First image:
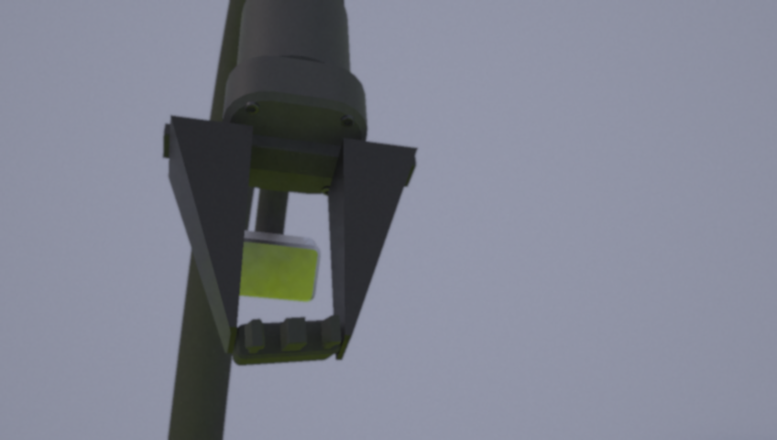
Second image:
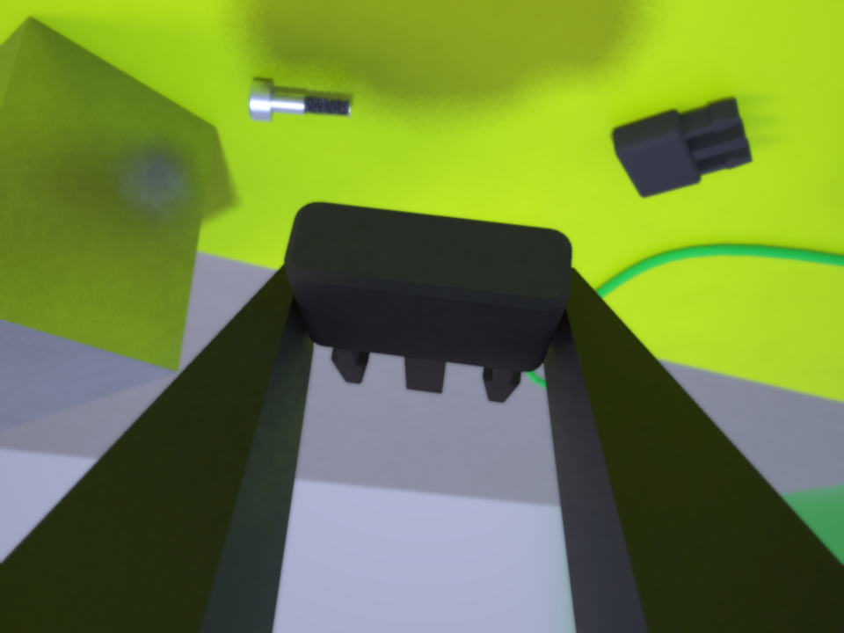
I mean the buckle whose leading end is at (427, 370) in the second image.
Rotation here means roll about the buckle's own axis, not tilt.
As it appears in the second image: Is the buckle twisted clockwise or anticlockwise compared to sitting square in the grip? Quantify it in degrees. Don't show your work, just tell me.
7° clockwise
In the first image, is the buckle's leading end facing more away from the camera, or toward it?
Toward
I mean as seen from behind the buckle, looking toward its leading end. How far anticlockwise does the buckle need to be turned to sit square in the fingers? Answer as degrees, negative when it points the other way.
7
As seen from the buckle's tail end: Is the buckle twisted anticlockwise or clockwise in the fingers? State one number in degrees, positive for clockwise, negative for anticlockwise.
7
